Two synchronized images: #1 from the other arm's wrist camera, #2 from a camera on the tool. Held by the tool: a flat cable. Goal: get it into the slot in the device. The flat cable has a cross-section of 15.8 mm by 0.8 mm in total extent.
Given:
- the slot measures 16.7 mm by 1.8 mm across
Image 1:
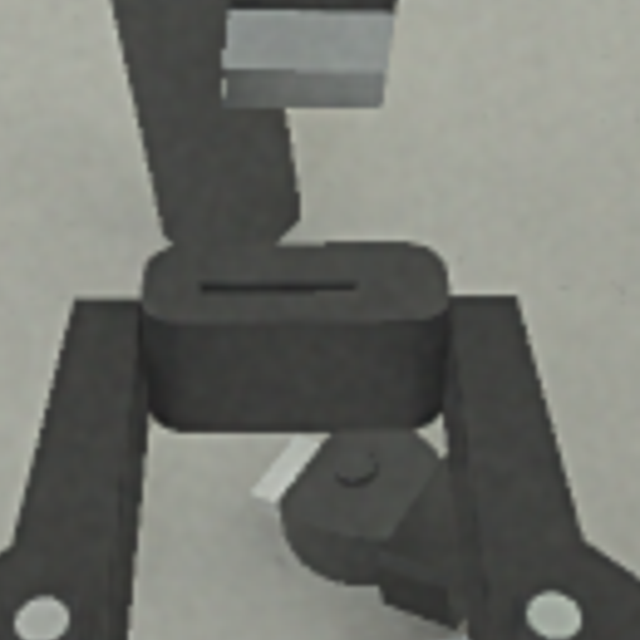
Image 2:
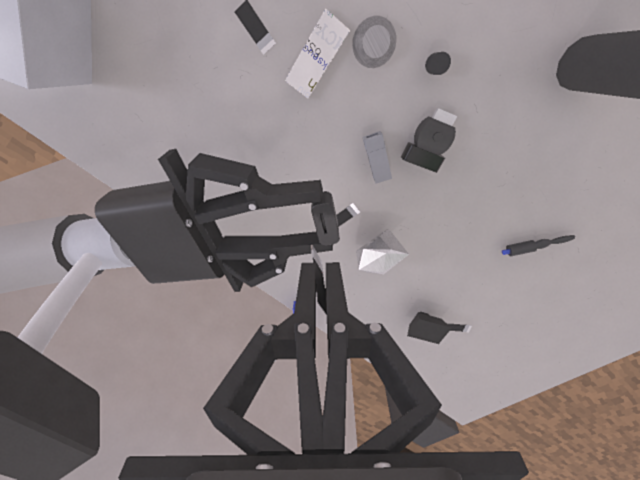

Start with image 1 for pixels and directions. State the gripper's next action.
Swing the flat cable's rear end 6° left and 4° closer to the camera, pivoting on its leading end. Roll it 10° clockwise, as seen from its rear end. Shift the flat cable 2.7 mm left and 5.3 mm farther from the camera. Then guide it straight in.
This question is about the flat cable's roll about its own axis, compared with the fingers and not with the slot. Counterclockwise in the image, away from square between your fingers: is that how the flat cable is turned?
Yes
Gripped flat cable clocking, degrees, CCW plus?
+20°
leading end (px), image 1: (302, 106)
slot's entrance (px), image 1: (277, 285)
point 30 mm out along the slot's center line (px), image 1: (273, 38)
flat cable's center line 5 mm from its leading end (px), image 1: (307, 58)
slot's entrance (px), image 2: (323, 223)
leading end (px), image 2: (316, 253)
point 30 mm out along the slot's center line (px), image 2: (324, 253)
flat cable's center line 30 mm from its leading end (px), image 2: (321, 294)
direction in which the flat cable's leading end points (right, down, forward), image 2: [-0.10, -0.69, 0.72]
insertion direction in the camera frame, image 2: [-0.01, -0.62, 0.79]
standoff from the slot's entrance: 25.3 mm
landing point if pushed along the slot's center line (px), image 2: (316, 228)
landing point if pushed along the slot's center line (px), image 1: (303, 314)
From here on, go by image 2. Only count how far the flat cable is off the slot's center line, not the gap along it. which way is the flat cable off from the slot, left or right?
left
